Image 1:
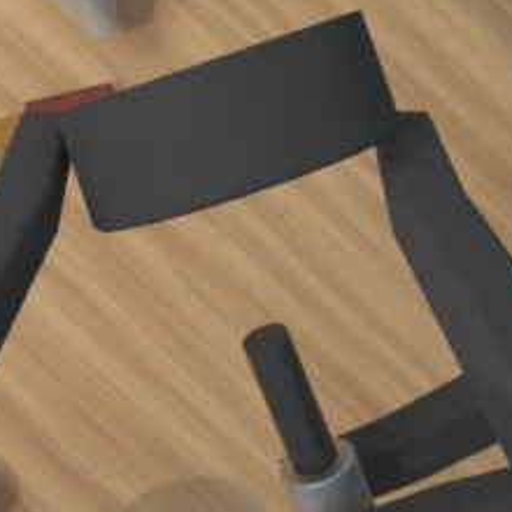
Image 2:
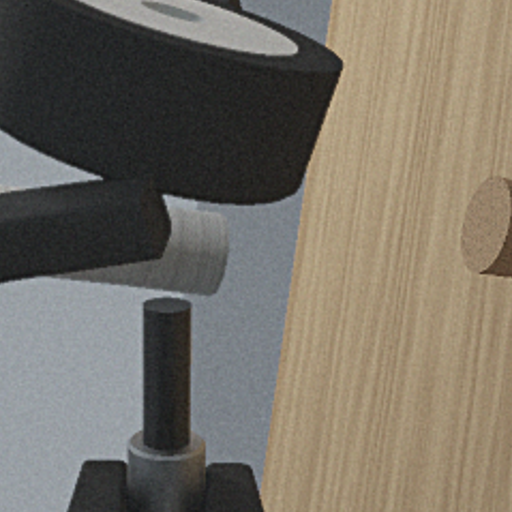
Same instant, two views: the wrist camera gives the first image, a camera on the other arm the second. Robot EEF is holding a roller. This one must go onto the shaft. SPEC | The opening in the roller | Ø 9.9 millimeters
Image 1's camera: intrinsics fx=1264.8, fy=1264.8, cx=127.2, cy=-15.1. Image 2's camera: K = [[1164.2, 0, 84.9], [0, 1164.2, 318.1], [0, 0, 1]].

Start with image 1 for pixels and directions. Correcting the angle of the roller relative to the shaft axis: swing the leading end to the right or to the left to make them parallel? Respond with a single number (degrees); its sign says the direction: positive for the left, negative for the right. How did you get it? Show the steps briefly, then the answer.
Leading end at [248, 178]
10 mm back along its center line: [227, 117]
If it were straight, that would be at [225, 122]
The difference has a component of 3.5 px to the right
At about 6.44 px/mm, that's 3.5 / 6.44 = 0.5 mm
Its rear end leans asin(0.5 / 10) = 3° that way, so its leading end points to the left
Answer: -3
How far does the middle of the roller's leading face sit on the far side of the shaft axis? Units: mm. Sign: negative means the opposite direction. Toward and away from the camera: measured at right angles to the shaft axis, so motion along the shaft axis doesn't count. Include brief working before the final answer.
Image 1: leading end at [248, 178], shaft at [264, 337]
Image 2: leading end at [136, 138], shaft at [166, 304]
Let g be the gap along the axis, d the offset away from image 1's camera, and s the offset to the right in image 1
s ≈ 7.1 mm
In image 1 it looks 22.9 mm out along the axis: 0.88 g + 0.48 d - 0.01 s = 22.9
In image 2 it looks -4.6 mm across the axis (right is positive): 1.0 d - 0.1 s = -4.6
Solving: g = 28.2 mm, d = -3.9 mm
Answer: -3.9
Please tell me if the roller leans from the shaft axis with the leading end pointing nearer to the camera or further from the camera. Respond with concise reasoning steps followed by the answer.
If it were straight, the roller would be seen about 68° from end-on
It's seen about 85° from end-on
Its rear end leans 85 - 68 = 17° further from the camera, so its leading end points nearer to the camera
Answer: Nearer
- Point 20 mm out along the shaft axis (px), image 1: [221, 231]
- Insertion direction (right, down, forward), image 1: [0.37, 0.91, 0.21]
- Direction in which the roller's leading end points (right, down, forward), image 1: [0.32, 0.94, -0.08]
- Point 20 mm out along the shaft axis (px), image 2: [167, 183]
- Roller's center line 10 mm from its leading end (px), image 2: [155, 73]
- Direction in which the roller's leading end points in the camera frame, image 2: [-0.26, 0.88, 0.40]
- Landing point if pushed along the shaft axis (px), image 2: [137, 317]
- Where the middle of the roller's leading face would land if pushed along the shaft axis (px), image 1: [309, 332]
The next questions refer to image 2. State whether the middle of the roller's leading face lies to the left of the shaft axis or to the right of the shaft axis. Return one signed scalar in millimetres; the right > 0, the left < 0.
-4.7
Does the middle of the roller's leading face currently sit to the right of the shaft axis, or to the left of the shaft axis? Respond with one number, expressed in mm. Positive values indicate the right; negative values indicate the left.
-4.7
